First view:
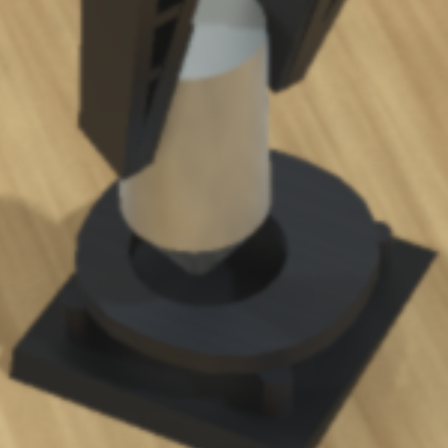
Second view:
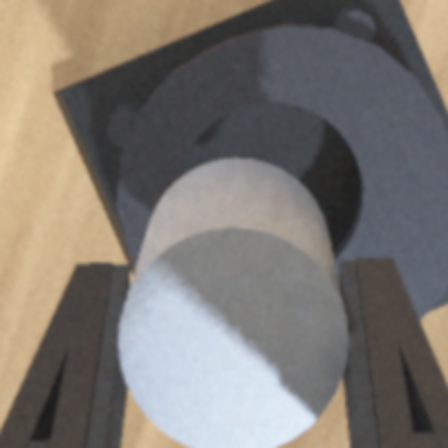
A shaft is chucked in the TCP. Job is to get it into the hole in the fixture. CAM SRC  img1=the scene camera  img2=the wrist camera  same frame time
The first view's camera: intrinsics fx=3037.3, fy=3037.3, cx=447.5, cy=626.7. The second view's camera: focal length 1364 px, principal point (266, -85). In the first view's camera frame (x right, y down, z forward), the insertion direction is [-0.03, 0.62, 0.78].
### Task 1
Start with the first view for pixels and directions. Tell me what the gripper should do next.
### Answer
Shift the shaft 1.6 mm right and 5.0 mm to the far side. Then slide it straight in.
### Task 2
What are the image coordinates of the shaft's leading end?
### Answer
(198, 263)
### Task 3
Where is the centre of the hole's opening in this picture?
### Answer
(208, 249)
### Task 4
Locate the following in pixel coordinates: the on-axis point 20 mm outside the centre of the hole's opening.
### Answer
(203, 151)
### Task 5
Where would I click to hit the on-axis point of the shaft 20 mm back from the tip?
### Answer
(193, 164)
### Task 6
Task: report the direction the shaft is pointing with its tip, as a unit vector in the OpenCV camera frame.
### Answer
[-0.03, 0.62, 0.78]
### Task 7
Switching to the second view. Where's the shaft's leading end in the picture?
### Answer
(238, 222)
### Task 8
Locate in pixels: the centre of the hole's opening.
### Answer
(271, 193)
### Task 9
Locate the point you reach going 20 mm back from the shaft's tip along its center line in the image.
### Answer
(236, 265)
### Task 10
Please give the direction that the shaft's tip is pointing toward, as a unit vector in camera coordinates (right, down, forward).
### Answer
[-0.01, -0.02, 1.00]
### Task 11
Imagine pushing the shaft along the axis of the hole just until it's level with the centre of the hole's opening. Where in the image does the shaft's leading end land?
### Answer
(238, 218)
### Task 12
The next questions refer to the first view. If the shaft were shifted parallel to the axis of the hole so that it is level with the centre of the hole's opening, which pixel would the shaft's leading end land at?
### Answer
(199, 273)
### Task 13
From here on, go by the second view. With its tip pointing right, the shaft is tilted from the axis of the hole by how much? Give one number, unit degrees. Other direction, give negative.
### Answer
0
